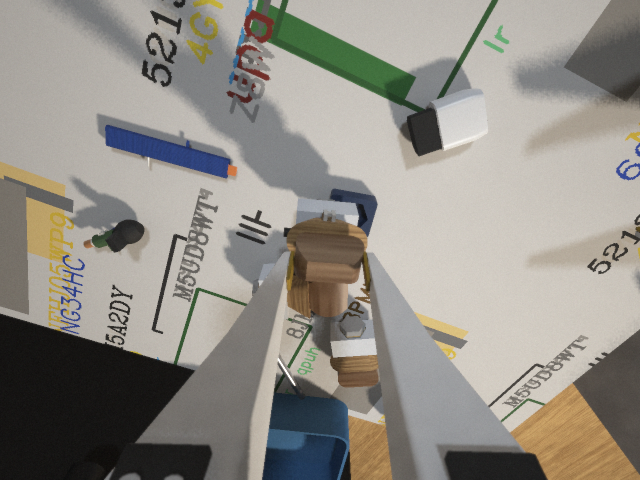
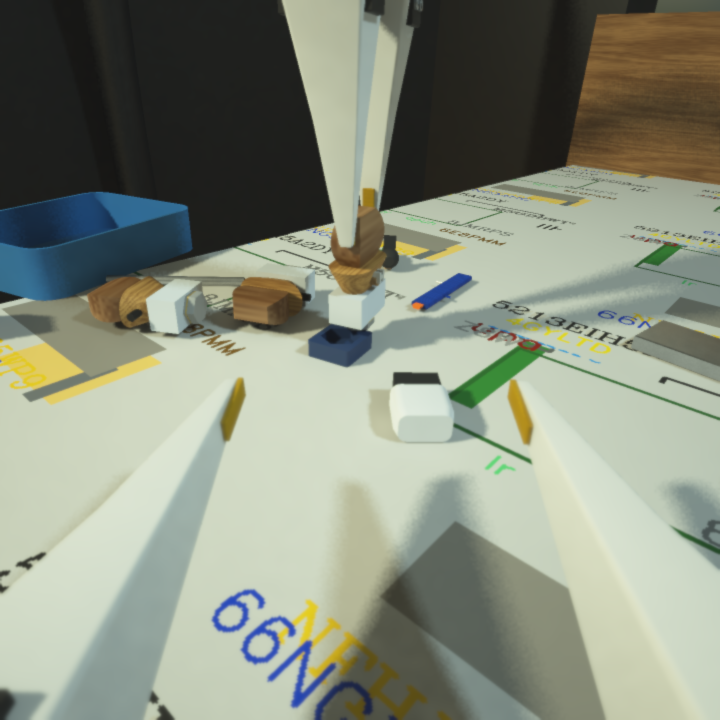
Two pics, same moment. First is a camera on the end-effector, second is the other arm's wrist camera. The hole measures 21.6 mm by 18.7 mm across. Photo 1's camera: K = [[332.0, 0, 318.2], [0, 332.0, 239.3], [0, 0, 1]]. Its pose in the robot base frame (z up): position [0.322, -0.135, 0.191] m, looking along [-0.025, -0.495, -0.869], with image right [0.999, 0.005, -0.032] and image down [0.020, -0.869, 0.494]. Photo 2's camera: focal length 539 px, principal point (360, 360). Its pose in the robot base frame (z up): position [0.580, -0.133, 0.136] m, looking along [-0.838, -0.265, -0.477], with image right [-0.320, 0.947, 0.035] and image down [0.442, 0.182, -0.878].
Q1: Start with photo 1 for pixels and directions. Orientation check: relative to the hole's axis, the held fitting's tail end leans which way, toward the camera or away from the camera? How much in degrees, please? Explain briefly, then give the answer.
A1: If it were straight, the held fitting would be seen about 25° from end-on
It's seen about 25° from end-on
Its tail end leans 25 - 25 = 0°
=> 0 degrees

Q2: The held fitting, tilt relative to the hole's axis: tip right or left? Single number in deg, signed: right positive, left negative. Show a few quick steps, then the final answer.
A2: Tip at (324, 211)
50 mm back along its center line: (328, 257)
If it were straight, that would be at (322, 256)
The difference has a component of 5.4 px right
At about 2.15 px/mm, that's 5.4 / 2.15 = 2.5 mm
Its tail end leans asin(2.5 / 50) = 3° that way, so its tip points left
=> -3

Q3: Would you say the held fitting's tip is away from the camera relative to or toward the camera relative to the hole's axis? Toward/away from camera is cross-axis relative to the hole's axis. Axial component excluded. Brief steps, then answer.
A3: Photo 1: tip at (324, 211), hole at (350, 216)
Photo 2: tip at (357, 323), hole at (340, 336)
Let g be the gap along the axis, d the offset away from photo 1's camera, and s the offset to the right in photo 1
s ≈ -15.3 mm
In photo 1 it looks -5.4 mm out along the axis: 0.44 g + 0.9 d + 0.08 s = -5.4
In photo 2 it looks 7.0 mm out along the axis: 0.9 g + 0.12 d - 0.42 s = 7.0
Solving: g = 1.3 mm, d = -5.3 mm
=> Toward

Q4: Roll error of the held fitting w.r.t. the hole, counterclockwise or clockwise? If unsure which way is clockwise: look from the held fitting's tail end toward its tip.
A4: Counterclockwise
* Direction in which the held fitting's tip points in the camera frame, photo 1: [-0.02, -0.50, 0.86]
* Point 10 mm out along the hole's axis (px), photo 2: (341, 318)
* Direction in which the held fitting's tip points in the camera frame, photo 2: [-0.01, 0.86, 0.52]
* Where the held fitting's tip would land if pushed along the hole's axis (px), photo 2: (357, 325)
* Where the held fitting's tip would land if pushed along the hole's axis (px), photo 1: (324, 210)
